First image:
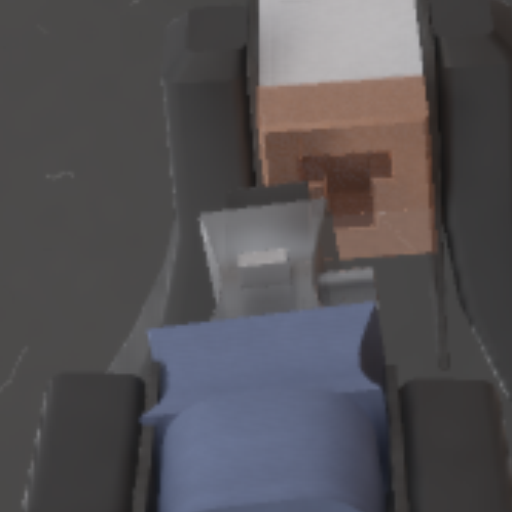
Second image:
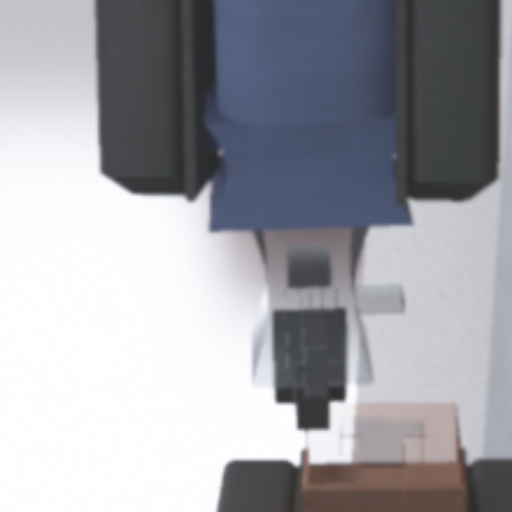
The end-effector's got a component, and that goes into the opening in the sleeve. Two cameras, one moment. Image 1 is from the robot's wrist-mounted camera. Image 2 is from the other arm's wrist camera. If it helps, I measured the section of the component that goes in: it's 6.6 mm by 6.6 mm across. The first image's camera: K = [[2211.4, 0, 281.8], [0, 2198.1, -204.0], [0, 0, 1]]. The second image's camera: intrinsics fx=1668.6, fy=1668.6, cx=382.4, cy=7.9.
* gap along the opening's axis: 3 mm
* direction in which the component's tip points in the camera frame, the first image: [-0.01, -0.42, 0.91]
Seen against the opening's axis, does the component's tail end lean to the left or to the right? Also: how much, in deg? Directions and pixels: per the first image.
0 deg
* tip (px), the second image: (311, 412)
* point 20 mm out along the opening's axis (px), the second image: (383, 233)
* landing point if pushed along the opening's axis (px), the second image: (312, 440)
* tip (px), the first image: (273, 217)
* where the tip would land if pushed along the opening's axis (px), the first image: (273, 196)
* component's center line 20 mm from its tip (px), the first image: (273, 379)
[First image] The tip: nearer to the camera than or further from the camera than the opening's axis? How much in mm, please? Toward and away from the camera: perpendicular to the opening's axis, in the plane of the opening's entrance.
0 mm
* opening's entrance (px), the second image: (382, 441)
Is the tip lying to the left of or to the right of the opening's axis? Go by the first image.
left
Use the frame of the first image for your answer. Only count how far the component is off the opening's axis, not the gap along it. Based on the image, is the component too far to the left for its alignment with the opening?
Yes
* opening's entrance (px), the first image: (349, 193)
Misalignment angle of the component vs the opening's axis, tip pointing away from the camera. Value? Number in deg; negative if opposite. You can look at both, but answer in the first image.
0
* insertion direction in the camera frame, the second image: [0.00, 0.96, 0.29]
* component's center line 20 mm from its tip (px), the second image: (308, 202)
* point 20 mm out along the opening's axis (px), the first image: (358, 350)
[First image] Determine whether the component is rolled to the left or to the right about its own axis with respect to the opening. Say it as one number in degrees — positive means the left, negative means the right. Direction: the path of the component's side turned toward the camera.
+4
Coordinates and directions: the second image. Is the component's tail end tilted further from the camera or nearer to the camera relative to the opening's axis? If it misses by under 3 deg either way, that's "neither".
neither
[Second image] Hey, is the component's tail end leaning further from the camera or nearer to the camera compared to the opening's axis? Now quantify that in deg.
0 deg
